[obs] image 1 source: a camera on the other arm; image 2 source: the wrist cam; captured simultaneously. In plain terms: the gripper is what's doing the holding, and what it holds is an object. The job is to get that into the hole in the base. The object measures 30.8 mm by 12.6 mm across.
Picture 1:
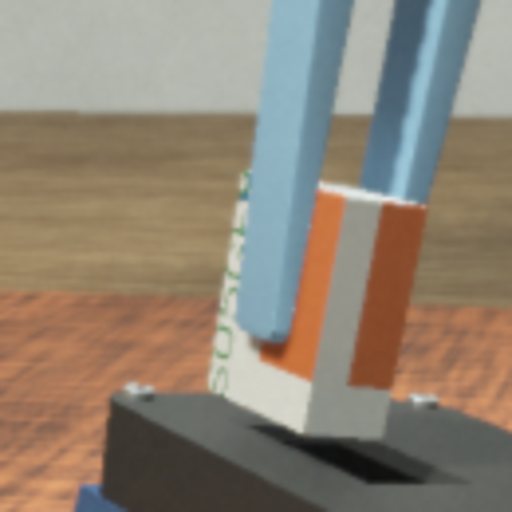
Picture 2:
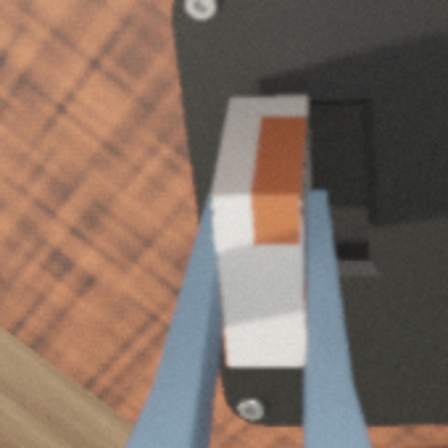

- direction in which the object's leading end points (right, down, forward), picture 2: [0.02, -0.51, 0.86]
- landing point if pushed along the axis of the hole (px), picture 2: (276, 165)
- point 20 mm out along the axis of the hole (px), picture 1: (378, 312)
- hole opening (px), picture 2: (326, 192)
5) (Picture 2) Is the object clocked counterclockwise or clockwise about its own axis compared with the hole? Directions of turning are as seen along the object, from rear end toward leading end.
clockwise
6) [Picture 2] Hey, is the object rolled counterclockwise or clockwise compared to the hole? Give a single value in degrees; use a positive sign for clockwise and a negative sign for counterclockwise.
2
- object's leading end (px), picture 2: (273, 177)
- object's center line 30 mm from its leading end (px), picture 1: (330, 199)
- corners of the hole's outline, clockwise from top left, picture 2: (280, 112), (361, 109), (369, 266), (294, 267)
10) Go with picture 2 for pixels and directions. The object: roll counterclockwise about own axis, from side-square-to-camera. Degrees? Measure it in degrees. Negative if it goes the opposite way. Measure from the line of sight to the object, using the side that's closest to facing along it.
8
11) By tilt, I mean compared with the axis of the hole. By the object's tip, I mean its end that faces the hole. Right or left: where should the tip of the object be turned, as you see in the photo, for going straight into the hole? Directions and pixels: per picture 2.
right
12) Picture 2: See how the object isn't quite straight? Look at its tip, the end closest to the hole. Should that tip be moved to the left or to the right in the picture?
Right
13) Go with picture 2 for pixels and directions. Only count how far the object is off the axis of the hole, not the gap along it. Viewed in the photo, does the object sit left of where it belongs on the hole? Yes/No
Yes
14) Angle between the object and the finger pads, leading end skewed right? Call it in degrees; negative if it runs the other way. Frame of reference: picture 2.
1
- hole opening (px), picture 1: (355, 453)
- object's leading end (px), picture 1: (290, 415)
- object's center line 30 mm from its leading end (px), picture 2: (262, 280)
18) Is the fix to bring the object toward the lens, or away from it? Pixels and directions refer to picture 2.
Away from the lens, 3.7 mm.
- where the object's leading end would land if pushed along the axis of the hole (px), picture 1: (286, 443)
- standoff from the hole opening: 4.1 mm
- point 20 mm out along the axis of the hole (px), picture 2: (318, 257)
